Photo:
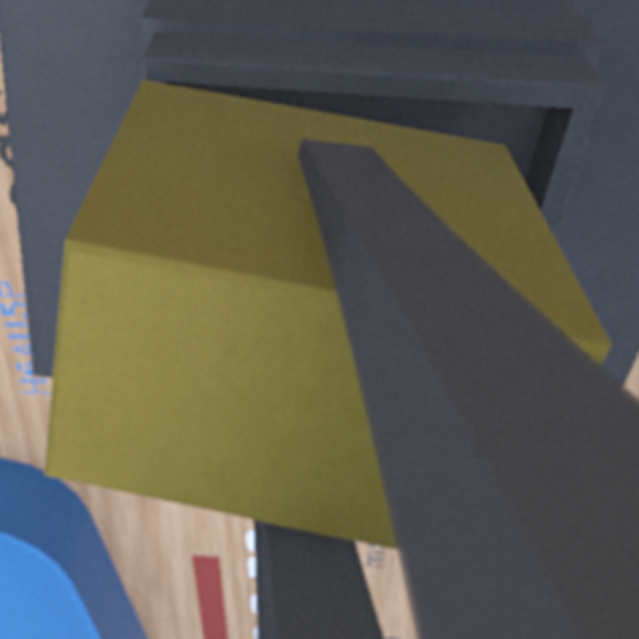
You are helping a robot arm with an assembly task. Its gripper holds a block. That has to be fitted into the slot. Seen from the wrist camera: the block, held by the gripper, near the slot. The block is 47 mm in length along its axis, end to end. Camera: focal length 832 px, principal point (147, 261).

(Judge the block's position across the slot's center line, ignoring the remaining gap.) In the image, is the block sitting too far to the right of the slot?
No

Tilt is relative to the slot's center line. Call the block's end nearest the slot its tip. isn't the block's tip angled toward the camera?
no

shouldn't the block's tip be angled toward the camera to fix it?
yes

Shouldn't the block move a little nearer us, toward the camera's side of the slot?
No

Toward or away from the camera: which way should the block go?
Away from the camera

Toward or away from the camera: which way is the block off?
Toward the camera

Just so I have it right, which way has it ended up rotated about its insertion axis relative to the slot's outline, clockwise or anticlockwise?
Clockwise

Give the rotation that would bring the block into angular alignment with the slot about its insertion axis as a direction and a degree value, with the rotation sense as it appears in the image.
anticlockwise 6.6 deg

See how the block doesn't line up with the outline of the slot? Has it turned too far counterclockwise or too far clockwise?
clockwise
